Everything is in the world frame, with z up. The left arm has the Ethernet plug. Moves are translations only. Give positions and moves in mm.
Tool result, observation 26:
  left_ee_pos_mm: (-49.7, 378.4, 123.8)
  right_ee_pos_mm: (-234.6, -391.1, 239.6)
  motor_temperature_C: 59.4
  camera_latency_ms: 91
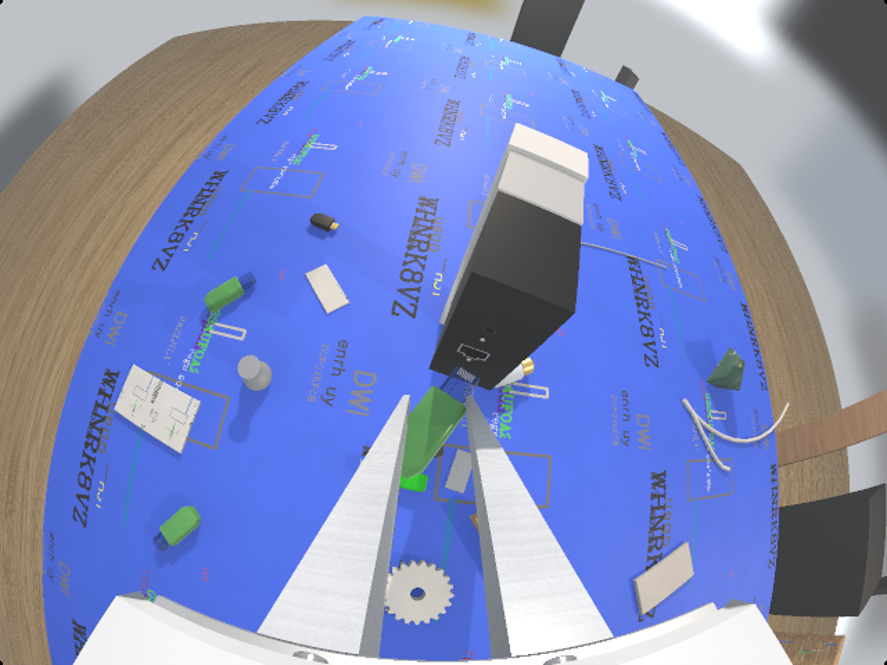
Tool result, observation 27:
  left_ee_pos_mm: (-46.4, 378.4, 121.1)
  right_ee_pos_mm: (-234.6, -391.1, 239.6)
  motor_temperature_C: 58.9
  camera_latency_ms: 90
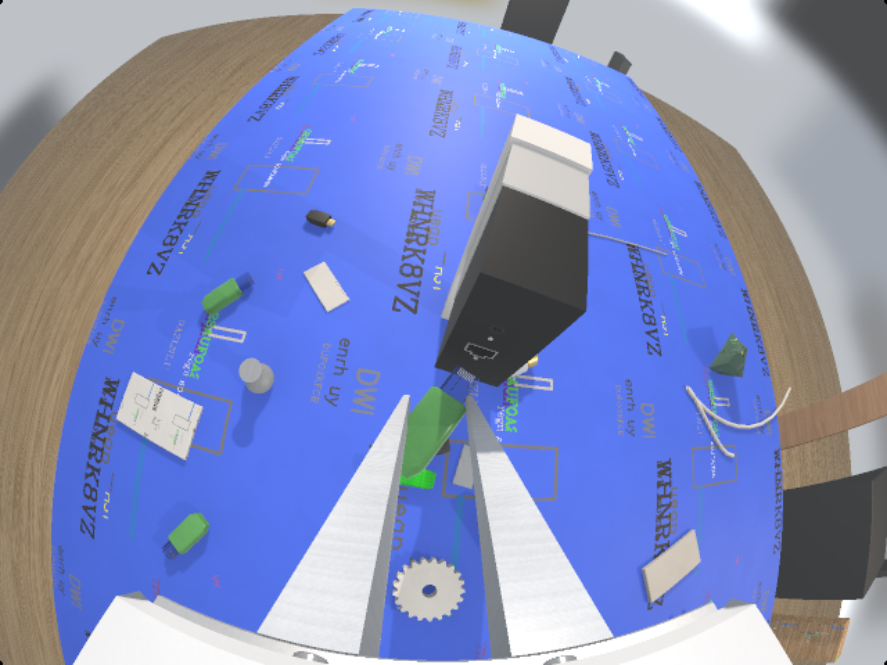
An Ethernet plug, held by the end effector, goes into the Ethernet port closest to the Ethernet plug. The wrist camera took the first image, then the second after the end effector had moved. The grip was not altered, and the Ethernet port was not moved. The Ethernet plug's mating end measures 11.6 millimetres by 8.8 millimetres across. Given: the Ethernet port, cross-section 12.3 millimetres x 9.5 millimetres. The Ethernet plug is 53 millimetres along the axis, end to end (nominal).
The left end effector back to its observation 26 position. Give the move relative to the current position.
(-3.3, 0.0, 2.7)
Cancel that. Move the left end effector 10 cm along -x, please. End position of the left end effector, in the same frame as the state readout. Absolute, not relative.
(-146.4, 378.4, 121.1)
